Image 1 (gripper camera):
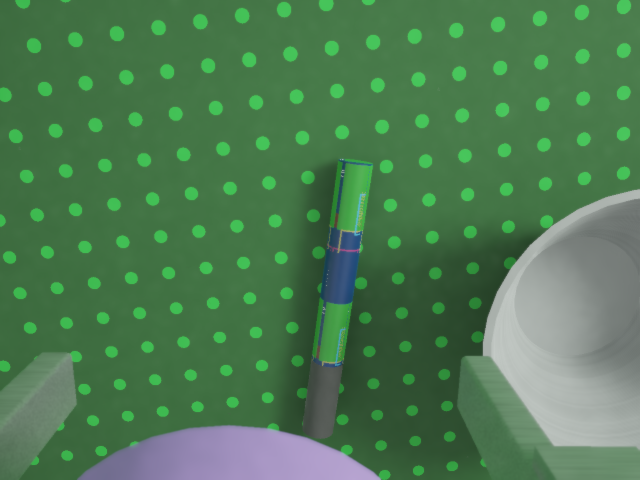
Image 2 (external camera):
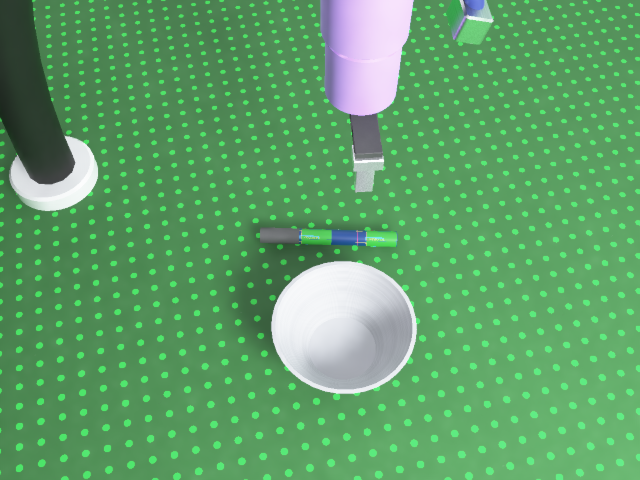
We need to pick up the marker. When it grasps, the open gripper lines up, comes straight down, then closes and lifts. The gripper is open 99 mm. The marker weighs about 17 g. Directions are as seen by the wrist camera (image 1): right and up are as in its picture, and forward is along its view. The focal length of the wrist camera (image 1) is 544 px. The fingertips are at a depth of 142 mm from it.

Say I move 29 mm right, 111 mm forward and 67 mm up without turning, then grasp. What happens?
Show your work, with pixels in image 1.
Open fingertips: [247, 171] and [459, 175]
Their height above the table: 6 mm
Way in: clear.
The fingers overlap it by 11 mm from their tips.
Width at the pads: 16 mm
Once gripped, the pads press on it head-on.
Weight: about 17 g
Center of mass: [335, 304], 65 mm horizontally from the middle of where it's gripped
The pads can hold that.
Answer: It's held firmly, and lifts cleanly.
